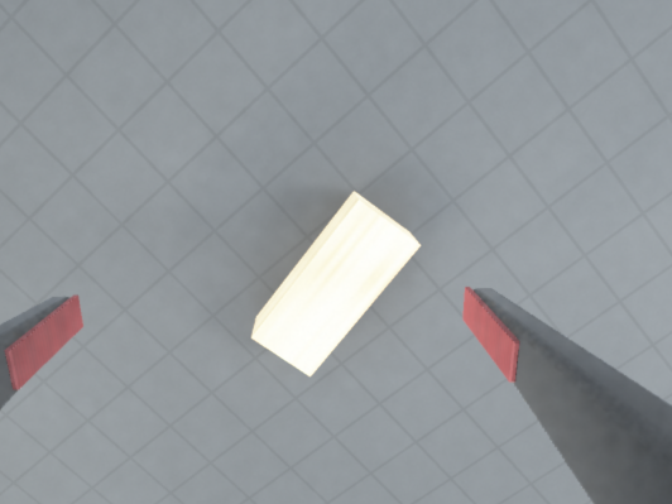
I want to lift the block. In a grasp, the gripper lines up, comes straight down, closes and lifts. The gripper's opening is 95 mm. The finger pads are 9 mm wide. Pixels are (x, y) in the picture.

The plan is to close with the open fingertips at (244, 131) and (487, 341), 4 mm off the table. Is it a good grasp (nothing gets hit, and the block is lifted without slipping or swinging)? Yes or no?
Yes
